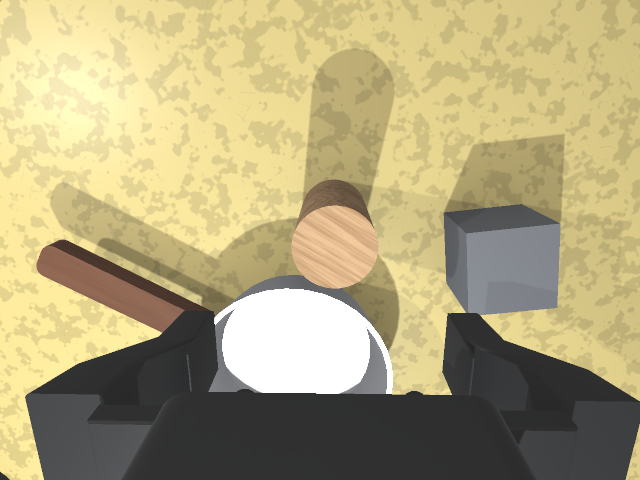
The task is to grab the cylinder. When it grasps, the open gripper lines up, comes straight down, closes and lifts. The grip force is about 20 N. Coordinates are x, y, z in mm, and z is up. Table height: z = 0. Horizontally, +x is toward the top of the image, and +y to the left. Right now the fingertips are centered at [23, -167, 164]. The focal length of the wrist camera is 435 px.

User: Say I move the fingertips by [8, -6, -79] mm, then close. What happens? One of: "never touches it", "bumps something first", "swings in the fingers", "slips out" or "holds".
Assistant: never touches it

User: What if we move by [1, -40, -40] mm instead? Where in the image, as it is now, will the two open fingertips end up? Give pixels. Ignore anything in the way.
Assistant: [335, 289] and [517, 291]

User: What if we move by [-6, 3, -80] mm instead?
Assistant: [250, 271] and [397, 272]

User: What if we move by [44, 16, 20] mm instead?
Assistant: [122, 227] and [414, 228]

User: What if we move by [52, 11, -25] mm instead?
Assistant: [193, 173] and [406, 173]

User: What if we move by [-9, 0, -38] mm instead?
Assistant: [240, 313] and [420, 314]

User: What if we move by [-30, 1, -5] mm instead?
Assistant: [223, 407] and [431, 410]

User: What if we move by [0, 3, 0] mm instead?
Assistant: [207, 340] and [435, 342]

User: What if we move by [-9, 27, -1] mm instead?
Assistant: [139, 362] and [359, 364]
